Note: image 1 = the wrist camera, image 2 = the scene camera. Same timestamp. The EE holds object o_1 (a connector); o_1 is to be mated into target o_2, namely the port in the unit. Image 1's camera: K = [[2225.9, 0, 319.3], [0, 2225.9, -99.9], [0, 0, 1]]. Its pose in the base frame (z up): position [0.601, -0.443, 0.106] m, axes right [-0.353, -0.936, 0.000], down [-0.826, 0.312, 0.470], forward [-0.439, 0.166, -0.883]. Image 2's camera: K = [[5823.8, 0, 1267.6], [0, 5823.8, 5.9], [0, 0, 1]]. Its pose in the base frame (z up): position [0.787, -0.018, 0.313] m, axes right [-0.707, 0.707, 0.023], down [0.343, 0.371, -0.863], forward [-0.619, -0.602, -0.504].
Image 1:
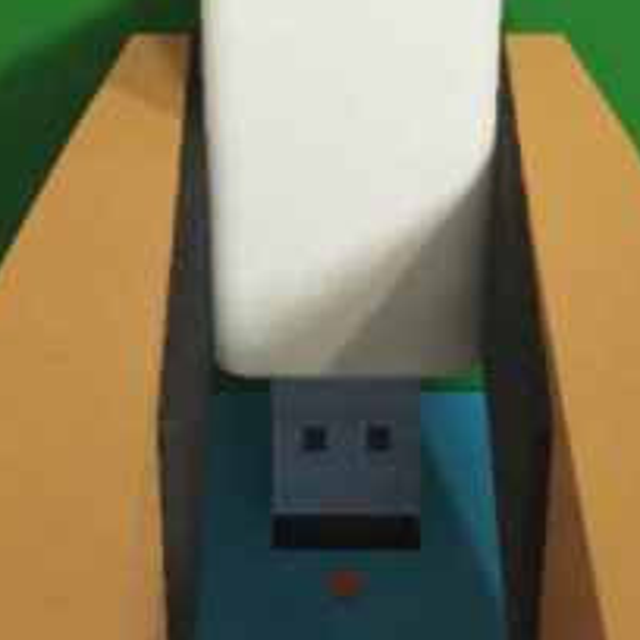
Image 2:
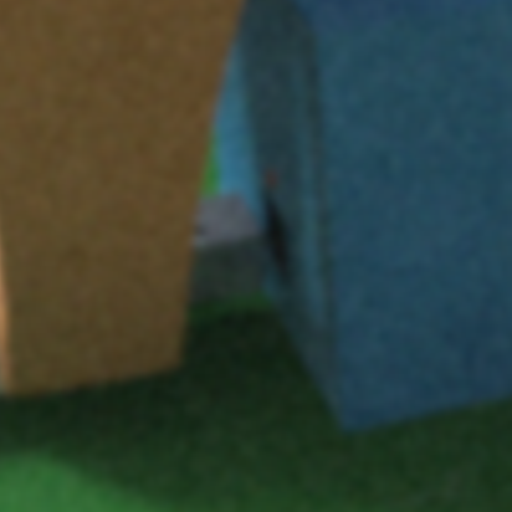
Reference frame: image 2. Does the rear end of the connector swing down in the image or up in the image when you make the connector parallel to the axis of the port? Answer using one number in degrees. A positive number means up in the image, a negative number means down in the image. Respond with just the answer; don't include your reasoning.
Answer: 0
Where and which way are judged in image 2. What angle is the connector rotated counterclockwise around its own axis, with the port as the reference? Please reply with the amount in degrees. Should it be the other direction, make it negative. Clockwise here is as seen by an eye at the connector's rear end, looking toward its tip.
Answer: 0
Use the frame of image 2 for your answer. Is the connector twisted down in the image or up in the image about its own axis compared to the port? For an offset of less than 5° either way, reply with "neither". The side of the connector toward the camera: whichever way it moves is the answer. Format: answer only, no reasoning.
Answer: neither
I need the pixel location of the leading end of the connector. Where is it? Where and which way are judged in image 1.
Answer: (345, 472)
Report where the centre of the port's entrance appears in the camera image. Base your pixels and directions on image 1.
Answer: (345, 502)
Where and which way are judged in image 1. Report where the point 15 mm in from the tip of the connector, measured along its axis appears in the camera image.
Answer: (347, 258)
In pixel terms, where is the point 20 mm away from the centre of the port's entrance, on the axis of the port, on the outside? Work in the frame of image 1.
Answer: (347, 216)
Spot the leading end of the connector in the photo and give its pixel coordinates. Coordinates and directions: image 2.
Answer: (254, 243)
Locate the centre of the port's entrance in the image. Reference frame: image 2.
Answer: (277, 238)
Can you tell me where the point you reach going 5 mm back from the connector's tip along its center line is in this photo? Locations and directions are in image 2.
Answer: (203, 254)
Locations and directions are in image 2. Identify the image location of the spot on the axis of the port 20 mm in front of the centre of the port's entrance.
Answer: (71, 281)
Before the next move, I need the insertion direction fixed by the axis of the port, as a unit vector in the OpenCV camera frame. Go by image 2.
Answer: [0.91, -0.19, 0.37]
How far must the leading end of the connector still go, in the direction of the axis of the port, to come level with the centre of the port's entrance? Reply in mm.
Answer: 2 mm
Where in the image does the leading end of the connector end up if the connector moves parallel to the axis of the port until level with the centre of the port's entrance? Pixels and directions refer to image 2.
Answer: (277, 238)
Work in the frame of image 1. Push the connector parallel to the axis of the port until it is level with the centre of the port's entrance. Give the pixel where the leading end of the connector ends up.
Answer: (345, 502)
